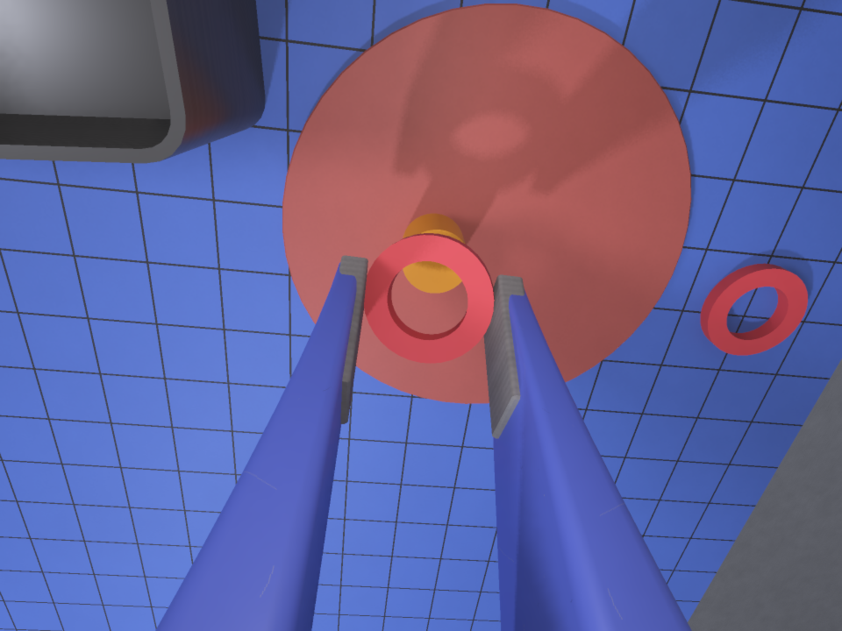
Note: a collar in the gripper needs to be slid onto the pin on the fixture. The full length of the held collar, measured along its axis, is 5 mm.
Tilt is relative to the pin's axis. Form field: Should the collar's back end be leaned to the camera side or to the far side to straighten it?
The back end should be leaned 13° to the far side.

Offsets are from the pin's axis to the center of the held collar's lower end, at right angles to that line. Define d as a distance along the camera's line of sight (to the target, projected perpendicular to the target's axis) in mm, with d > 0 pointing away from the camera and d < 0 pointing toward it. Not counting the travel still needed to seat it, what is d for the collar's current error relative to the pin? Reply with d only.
3

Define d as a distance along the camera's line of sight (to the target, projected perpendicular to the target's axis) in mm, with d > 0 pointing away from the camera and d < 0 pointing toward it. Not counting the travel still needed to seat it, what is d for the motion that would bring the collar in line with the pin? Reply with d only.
-3

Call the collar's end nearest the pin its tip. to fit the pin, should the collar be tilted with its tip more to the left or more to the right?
left

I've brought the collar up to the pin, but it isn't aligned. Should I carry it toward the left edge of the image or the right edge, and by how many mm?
The right edge, 3 mm
